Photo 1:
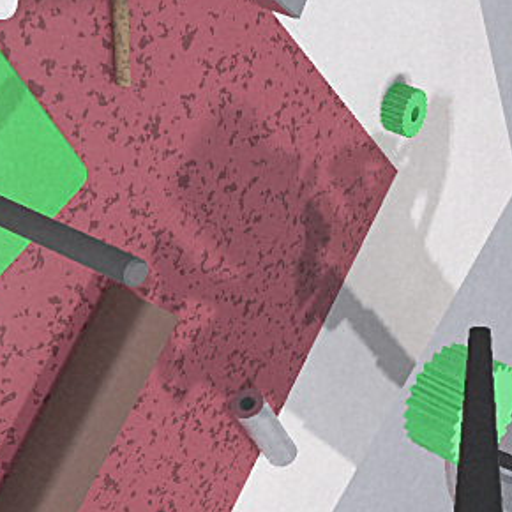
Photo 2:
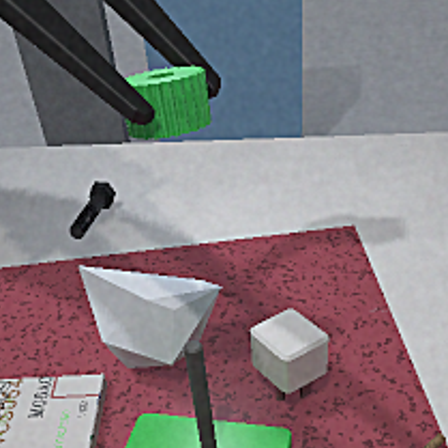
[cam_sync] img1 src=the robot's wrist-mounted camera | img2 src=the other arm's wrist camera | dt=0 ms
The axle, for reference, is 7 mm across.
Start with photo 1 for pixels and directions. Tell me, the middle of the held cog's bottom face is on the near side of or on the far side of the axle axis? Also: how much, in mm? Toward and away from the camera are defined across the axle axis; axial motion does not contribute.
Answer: far side, 3.4 mm
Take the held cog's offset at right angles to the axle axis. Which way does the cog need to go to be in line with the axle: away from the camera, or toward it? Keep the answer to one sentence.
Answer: It needs to go toward the camera.
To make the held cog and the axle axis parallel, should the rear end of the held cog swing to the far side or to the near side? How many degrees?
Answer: far side, 11°
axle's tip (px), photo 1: (138, 274)
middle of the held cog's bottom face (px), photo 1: (439, 394)
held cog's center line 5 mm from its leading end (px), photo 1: (458, 403)
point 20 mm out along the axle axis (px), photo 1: (207, 305)
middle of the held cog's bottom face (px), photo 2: (170, 127)
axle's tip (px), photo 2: (192, 345)
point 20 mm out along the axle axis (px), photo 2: (185, 299)
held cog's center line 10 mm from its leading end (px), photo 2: (162, 85)
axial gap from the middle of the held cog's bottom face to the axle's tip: 76.9 mm
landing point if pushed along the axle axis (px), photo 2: (202, 349)
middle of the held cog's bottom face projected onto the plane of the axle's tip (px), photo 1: (154, 265)
